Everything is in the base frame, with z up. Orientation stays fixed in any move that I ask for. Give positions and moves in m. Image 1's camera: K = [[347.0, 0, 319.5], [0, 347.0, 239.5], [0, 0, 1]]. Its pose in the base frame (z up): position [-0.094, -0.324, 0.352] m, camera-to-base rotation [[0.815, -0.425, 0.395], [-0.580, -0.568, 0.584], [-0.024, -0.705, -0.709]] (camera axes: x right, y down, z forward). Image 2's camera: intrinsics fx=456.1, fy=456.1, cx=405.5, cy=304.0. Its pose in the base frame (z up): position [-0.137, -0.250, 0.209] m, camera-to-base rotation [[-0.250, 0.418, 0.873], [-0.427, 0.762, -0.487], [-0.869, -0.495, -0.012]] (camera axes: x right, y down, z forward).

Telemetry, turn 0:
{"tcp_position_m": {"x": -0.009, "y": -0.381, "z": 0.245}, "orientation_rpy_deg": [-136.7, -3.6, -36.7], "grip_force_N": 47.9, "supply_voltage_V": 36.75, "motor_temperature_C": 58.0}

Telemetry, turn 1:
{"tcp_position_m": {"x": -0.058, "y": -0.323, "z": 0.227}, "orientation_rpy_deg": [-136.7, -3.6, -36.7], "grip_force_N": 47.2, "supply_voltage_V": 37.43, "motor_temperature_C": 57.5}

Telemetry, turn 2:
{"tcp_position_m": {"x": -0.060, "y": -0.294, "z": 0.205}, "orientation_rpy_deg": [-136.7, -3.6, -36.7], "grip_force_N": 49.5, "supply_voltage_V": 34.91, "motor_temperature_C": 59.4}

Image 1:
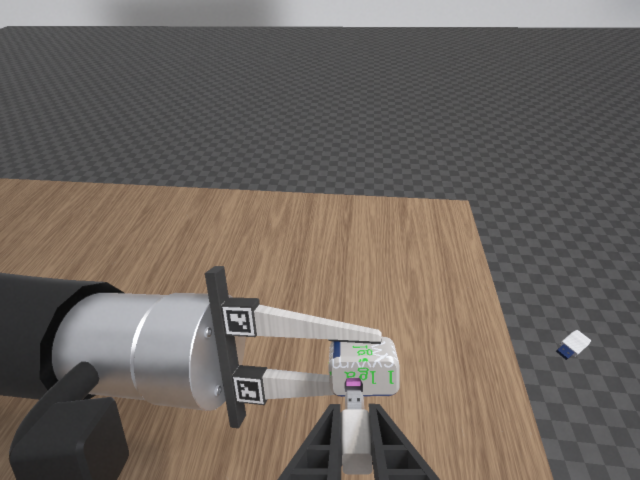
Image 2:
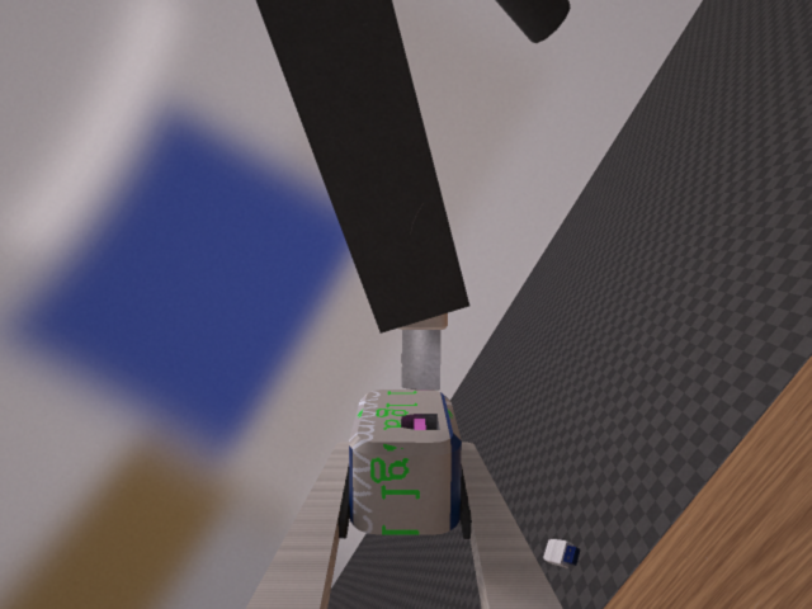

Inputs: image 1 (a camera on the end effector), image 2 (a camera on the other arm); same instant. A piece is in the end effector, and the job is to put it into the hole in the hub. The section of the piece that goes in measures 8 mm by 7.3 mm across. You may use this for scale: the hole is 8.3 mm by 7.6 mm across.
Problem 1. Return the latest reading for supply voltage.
34.91 V
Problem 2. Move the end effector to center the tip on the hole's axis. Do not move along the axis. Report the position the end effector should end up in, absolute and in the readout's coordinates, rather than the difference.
{"x": -0.060, "y": -0.294, "z": 0.205}
